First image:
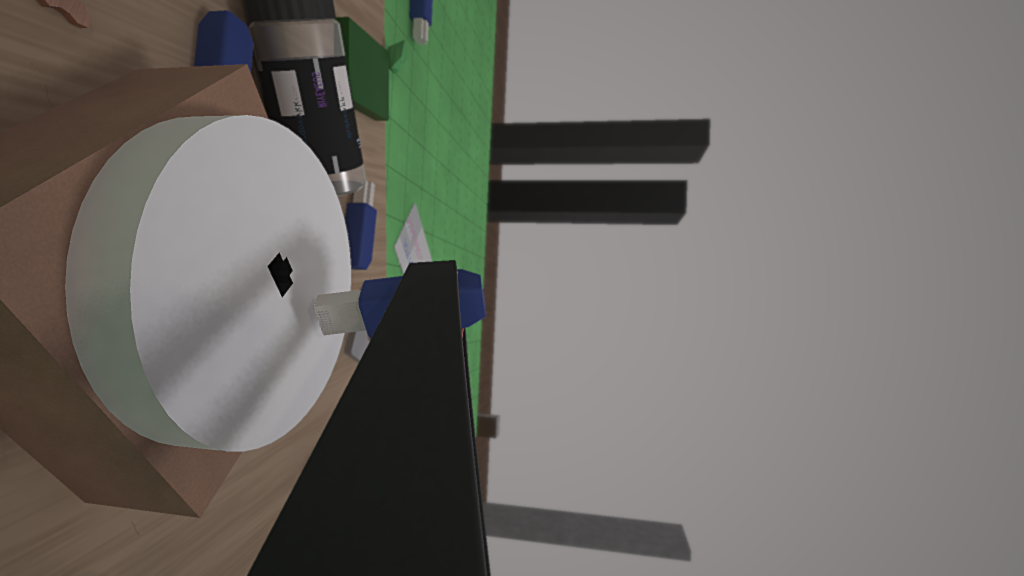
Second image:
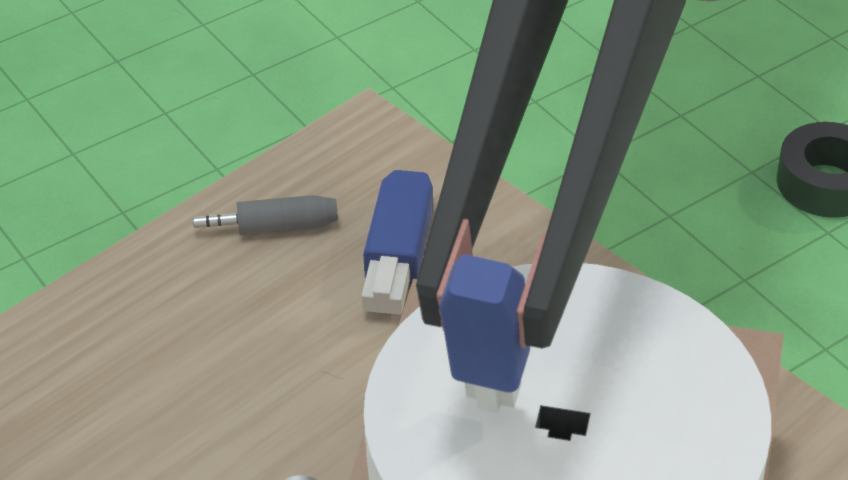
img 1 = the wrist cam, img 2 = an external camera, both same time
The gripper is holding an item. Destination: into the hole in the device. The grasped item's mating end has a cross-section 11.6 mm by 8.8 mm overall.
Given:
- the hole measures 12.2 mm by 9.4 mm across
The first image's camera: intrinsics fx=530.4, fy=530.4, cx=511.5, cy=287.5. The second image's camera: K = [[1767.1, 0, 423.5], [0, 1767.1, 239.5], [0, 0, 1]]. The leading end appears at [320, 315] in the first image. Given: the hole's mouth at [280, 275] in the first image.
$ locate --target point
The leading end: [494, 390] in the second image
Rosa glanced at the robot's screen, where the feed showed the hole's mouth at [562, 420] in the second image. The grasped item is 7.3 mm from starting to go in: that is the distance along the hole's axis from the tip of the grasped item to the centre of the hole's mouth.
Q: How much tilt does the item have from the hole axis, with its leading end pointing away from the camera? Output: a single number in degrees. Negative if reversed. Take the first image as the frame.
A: -12

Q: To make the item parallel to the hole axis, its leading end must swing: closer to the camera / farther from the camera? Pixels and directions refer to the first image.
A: Farther
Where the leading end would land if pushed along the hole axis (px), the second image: [494, 410]

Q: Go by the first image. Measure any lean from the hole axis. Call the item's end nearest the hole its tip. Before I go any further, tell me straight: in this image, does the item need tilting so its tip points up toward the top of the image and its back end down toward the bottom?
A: Yes
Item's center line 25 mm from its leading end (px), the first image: [397, 306]
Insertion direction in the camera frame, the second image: [0.02, 0.71, 0.70]
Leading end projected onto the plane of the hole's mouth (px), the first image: [299, 314]

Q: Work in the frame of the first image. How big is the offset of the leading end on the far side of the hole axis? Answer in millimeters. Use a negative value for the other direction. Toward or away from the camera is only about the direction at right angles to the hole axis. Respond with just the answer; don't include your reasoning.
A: 11.2

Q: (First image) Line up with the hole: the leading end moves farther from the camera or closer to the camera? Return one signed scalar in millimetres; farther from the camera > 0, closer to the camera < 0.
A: -11.2
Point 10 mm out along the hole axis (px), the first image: [310, 276]

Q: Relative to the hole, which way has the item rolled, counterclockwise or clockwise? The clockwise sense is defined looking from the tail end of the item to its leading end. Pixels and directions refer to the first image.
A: Clockwise

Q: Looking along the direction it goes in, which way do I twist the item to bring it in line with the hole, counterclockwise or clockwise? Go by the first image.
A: Twist it 5° counterclockwise.
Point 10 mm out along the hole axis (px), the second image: [564, 393]

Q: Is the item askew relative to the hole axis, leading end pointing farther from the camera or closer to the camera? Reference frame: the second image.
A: Farther

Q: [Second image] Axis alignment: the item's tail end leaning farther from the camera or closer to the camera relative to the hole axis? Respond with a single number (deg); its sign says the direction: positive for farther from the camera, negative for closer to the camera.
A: -14

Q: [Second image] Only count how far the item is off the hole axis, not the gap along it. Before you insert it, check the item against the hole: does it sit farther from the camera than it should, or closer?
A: Farther

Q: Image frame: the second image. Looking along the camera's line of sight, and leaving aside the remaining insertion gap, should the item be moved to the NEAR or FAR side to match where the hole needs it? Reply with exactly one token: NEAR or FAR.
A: NEAR
